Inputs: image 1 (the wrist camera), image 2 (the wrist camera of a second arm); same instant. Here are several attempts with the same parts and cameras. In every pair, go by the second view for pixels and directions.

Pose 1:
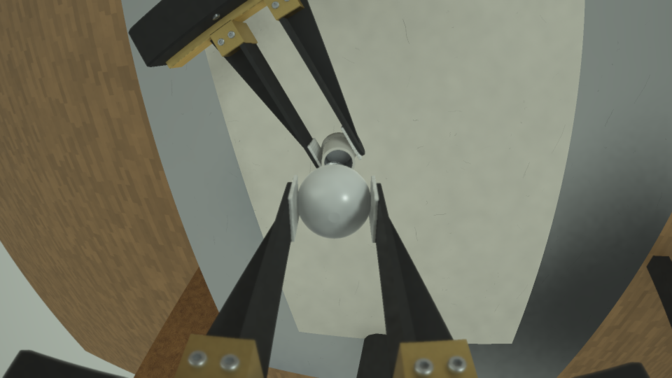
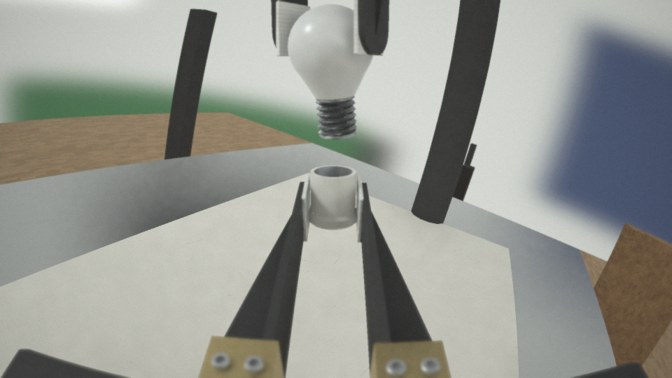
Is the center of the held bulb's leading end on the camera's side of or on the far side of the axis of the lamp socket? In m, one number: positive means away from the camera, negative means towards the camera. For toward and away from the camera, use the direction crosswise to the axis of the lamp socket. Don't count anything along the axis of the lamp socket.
-0.0012

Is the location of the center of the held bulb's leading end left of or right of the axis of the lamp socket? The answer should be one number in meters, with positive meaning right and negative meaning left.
0.0019
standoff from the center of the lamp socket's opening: 0.0171 m

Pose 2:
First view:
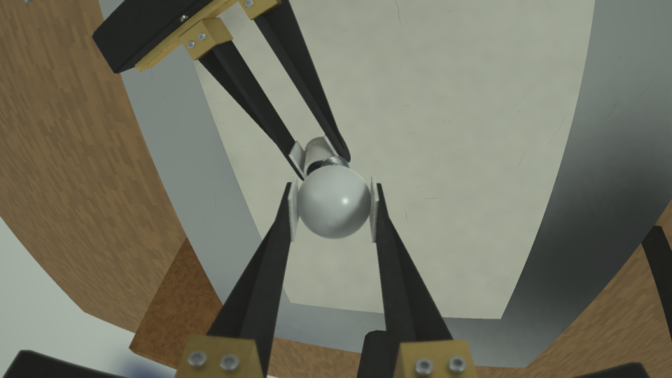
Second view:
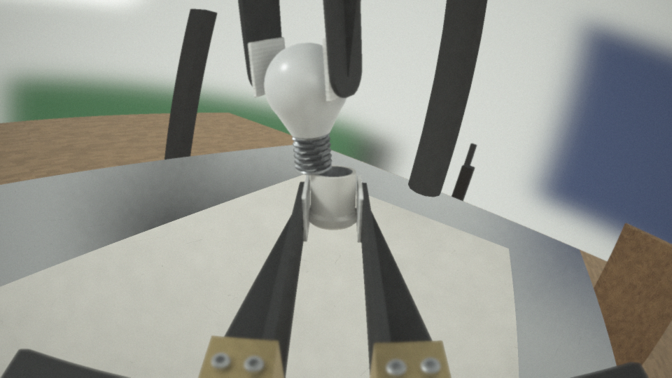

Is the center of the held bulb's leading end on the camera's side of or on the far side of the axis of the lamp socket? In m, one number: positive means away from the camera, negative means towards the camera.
0.0009

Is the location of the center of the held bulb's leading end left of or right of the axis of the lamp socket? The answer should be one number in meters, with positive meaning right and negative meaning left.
-0.0088
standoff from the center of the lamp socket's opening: 0.0013 m

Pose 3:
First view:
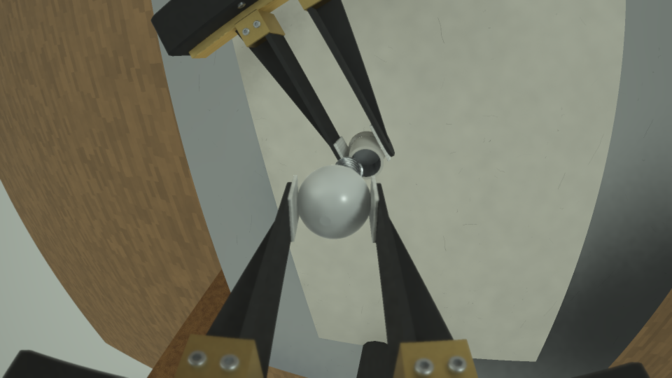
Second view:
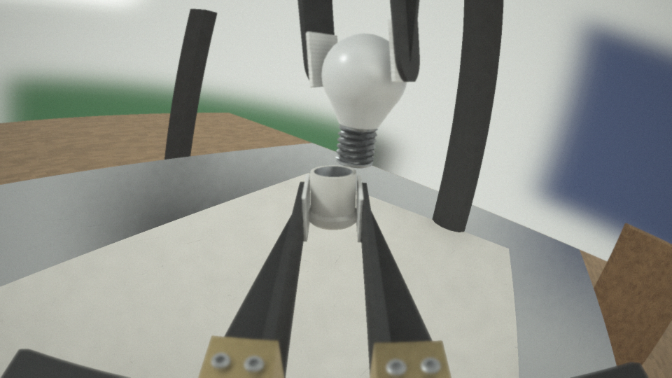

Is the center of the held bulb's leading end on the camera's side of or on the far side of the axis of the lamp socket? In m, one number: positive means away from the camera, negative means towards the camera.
-0.0024

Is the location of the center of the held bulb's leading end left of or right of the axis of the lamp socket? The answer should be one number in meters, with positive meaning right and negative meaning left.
0.0092
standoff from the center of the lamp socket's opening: 0.0050 m
